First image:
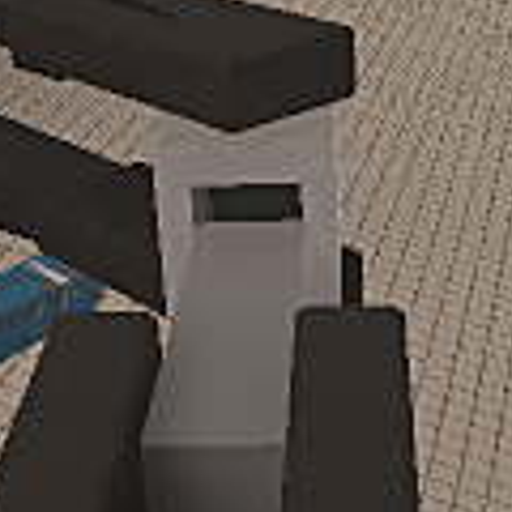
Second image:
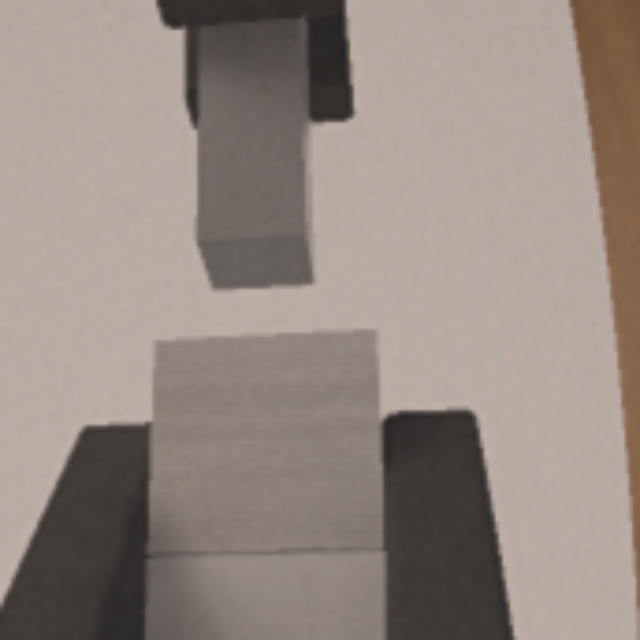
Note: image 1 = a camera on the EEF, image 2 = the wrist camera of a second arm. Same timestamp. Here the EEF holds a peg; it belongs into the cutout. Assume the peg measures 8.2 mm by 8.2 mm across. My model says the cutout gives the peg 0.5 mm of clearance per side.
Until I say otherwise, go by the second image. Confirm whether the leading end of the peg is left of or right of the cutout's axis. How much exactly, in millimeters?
left, 1.3 mm
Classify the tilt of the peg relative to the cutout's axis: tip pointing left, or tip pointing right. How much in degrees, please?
0°
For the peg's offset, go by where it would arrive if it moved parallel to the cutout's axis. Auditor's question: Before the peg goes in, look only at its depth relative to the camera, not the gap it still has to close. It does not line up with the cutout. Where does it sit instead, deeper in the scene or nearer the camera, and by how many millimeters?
Deeper in the scene, 1.4 mm
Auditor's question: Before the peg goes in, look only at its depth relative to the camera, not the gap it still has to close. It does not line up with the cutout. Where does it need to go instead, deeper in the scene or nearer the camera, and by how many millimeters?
Nearer the camera, 1.4 mm
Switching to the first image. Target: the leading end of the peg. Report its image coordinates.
(255, 271)
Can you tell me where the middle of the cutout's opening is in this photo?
(248, 235)
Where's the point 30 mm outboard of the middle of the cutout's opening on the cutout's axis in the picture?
(221, 420)
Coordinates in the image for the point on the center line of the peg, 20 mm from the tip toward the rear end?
(234, 403)
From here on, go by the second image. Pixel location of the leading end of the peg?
(257, 263)
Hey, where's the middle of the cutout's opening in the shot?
(276, 379)
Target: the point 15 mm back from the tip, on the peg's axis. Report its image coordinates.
(256, 106)
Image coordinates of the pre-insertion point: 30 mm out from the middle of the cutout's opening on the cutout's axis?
(272, 55)
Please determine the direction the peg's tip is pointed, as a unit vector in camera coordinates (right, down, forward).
[-0.01, 0.95, -0.30]
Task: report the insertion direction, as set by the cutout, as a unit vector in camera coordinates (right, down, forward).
[-0.01, 0.95, -0.31]
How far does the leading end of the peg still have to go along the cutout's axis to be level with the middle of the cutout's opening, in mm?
10.5 mm
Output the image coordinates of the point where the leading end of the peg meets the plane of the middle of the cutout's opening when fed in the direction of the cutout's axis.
(257, 387)
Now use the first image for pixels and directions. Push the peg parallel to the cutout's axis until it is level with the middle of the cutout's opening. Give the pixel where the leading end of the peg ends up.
(262, 218)
